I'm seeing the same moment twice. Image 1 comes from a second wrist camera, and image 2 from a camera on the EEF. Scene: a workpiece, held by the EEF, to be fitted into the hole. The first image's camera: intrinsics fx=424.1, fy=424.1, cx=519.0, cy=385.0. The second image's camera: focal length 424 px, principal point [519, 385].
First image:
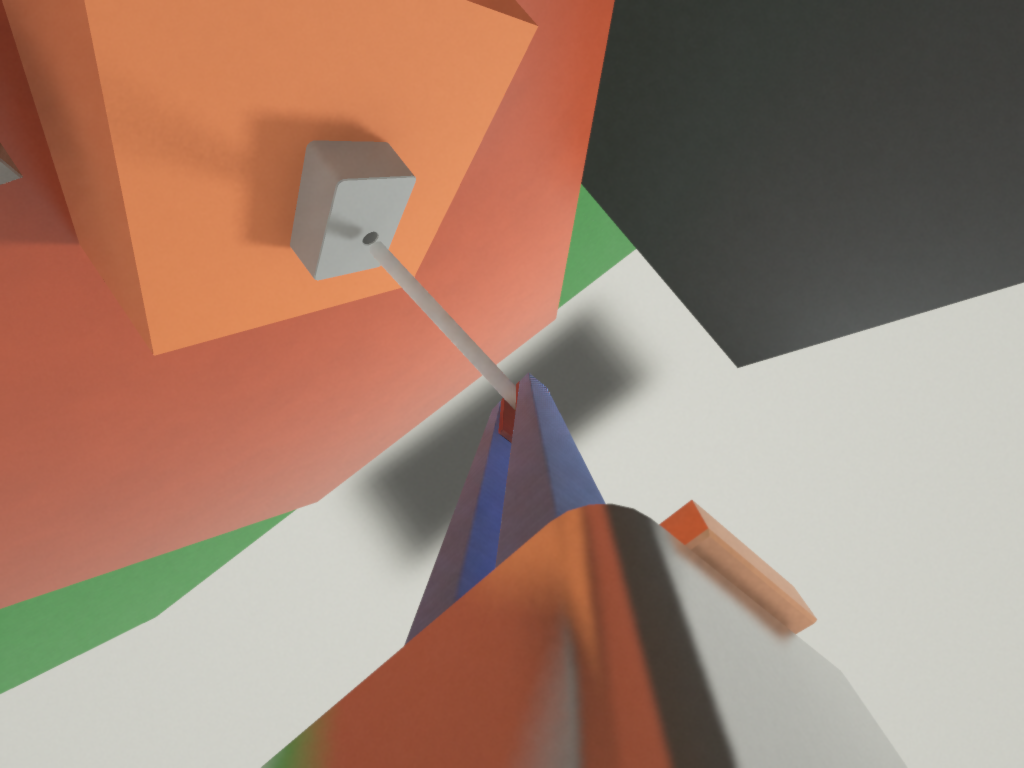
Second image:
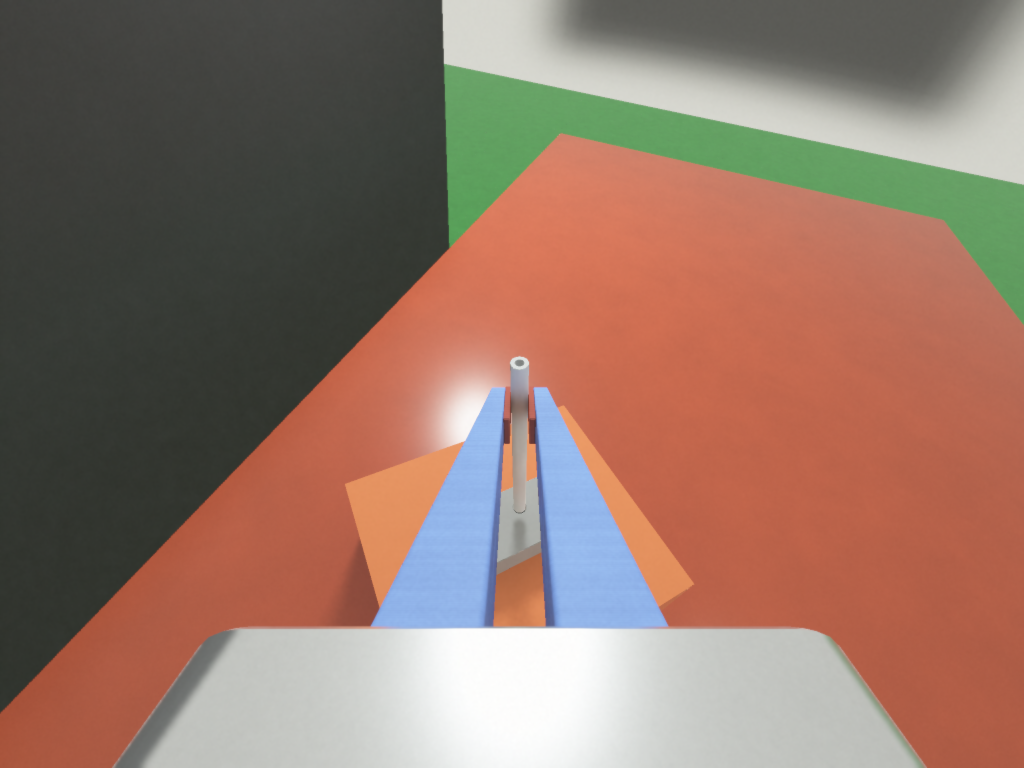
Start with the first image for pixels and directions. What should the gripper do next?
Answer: Tilt the workpiece's back end 5° to the left and 2° away from the viewer, pivoting on its tip. Shift the workpiece 1 mm to the right and 3 mm away from the viewer. Then slide it straight in.
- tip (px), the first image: [375, 247]
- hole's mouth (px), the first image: [370, 238]
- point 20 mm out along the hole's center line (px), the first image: [397, 273]
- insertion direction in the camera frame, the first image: [-0.61, -0.79, 0.10]
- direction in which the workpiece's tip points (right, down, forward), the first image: [-0.68, -0.72, 0.14]
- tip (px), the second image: [519, 506]
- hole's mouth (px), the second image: [519, 507]
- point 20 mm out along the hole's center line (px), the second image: [523, 490]
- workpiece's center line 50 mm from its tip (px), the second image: [519, 457]
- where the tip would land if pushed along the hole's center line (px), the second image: [518, 512]
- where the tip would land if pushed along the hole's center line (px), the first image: [366, 235]
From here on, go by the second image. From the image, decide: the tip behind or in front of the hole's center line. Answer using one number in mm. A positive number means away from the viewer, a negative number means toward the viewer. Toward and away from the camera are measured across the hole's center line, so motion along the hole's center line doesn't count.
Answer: -3
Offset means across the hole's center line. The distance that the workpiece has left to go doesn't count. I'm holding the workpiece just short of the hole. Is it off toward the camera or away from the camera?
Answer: It's off toward the camera.
